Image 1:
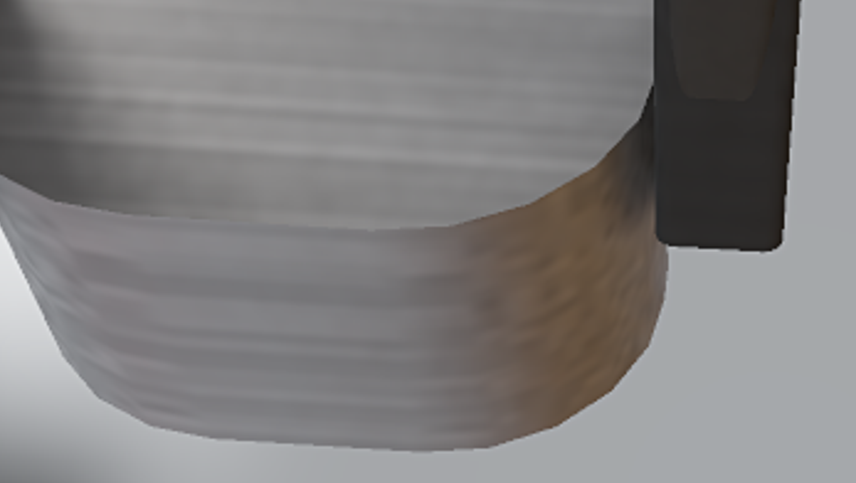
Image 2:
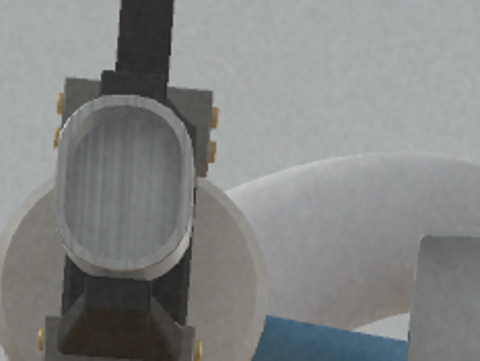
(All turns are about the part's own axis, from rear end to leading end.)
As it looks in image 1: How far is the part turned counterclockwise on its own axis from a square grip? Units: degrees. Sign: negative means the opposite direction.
-1

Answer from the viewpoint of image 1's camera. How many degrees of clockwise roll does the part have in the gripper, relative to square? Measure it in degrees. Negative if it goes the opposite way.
+1

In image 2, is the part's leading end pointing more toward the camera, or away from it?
Toward
